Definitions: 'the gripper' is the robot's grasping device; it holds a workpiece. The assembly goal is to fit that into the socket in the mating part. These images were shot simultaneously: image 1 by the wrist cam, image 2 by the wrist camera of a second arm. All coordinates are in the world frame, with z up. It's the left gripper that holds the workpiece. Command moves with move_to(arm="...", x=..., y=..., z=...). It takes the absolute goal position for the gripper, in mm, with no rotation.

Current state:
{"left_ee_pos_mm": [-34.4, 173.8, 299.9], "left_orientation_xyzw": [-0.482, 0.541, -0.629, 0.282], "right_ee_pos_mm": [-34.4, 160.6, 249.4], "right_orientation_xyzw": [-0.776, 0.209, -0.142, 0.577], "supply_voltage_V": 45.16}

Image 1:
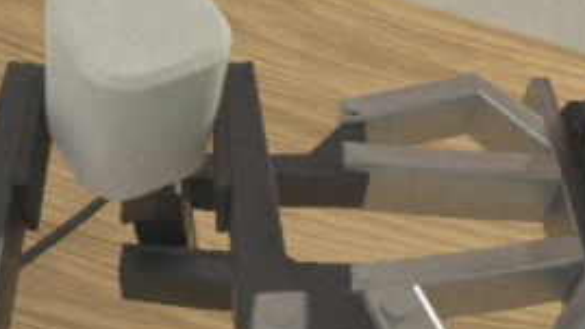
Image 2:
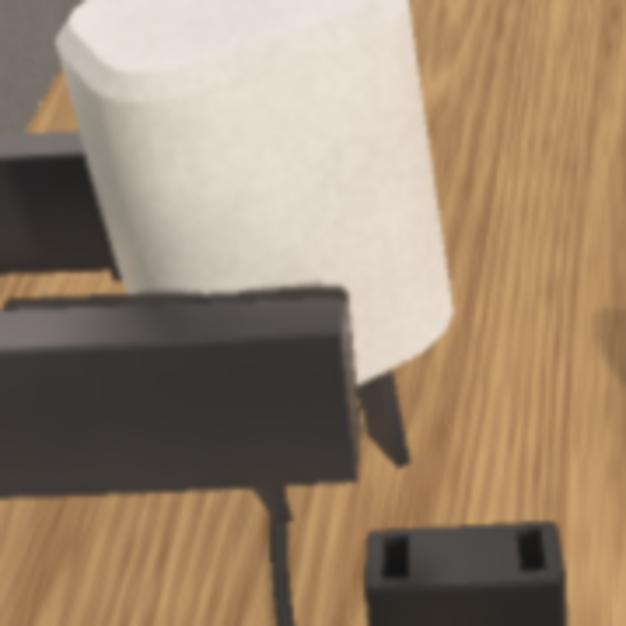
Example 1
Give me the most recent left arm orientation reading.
[-0.482, 0.541, -0.629, 0.282]
